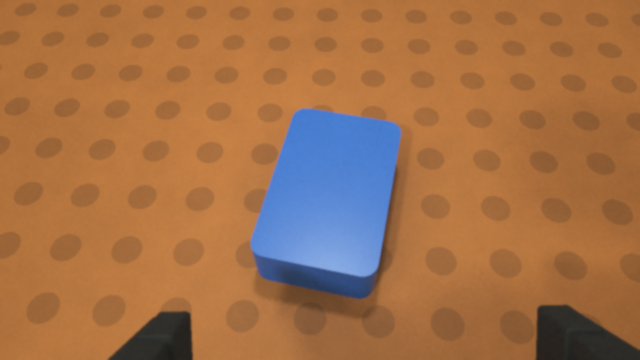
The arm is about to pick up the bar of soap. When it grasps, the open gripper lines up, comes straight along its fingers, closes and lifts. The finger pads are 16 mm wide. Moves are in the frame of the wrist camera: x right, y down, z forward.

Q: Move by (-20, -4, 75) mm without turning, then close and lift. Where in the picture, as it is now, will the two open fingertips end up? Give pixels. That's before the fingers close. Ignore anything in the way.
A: (191, 274) and (404, 270)

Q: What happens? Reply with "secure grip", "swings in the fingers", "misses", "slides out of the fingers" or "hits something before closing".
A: slides out of the fingers
